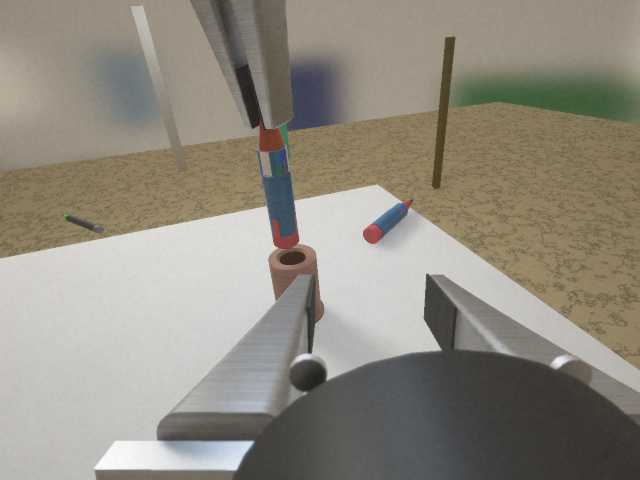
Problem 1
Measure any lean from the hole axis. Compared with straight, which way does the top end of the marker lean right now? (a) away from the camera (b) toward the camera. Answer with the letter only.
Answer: b
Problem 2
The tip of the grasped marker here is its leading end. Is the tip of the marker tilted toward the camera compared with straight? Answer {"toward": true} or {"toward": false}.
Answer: {"toward": false}
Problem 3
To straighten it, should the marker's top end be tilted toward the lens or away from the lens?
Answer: Away from the lens, 2 degrees.
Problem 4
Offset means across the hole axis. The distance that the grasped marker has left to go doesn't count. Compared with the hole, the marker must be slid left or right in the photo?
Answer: Right
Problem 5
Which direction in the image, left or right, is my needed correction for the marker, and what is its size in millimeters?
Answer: Right, 2 mm
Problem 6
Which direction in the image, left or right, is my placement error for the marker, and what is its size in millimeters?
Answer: Left, 2 mm
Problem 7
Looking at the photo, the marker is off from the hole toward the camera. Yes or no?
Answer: No
